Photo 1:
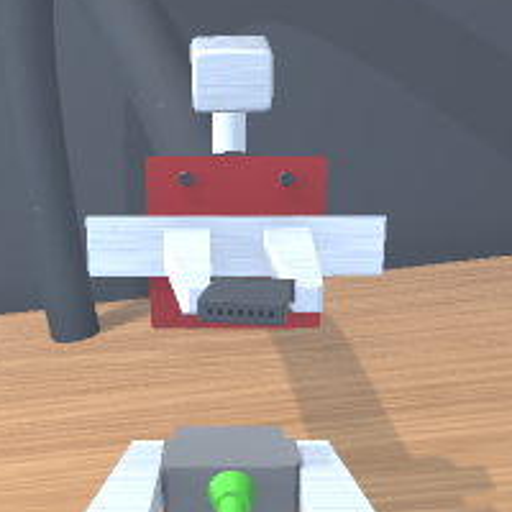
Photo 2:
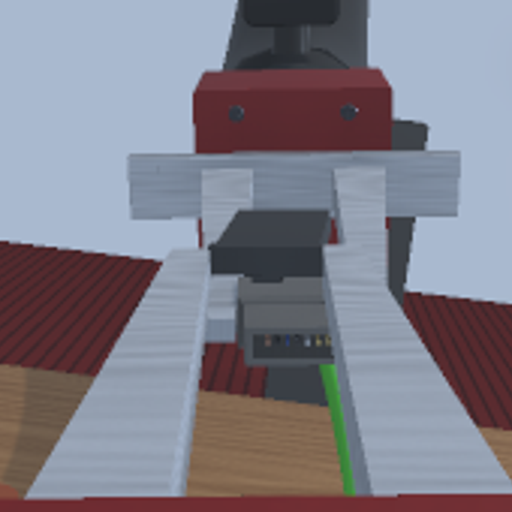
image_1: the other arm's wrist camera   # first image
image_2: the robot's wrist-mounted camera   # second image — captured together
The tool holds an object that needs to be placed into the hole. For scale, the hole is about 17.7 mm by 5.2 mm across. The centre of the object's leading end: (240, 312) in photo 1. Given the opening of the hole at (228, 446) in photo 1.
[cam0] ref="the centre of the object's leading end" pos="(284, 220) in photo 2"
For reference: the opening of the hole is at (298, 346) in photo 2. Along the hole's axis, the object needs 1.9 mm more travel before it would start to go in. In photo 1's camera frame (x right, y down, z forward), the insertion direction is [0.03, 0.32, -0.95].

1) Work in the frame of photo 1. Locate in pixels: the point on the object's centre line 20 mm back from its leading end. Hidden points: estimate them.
(250, 292)
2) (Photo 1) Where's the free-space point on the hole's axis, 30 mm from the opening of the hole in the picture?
(225, 403)
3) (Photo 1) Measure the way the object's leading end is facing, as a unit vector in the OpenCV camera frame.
[-0.12, 0.36, -0.93]
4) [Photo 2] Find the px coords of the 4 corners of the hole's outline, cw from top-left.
(252, 334), (343, 333), (343, 357), (253, 358)
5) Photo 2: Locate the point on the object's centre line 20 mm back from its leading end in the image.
(269, 253)
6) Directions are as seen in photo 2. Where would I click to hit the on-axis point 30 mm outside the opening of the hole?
(305, 424)
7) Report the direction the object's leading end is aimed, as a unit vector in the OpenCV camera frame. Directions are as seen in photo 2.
[0.17, -0.29, 0.94]
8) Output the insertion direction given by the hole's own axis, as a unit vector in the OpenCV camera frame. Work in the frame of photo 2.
[0.02, -0.33, 0.94]
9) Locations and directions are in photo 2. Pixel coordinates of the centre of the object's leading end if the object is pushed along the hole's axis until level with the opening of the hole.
(284, 217)
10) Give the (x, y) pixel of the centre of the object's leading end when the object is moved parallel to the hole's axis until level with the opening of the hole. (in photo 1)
(240, 314)
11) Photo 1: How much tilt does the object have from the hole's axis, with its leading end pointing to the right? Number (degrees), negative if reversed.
-9
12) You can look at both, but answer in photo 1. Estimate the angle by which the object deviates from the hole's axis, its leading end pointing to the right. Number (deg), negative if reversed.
-9
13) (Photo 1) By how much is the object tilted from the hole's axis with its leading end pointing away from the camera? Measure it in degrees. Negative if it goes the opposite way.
1
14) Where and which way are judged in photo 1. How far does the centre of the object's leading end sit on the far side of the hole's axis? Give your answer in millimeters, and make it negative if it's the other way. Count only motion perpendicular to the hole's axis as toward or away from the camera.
-26
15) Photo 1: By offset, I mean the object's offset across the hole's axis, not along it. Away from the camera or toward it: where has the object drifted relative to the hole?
Toward it
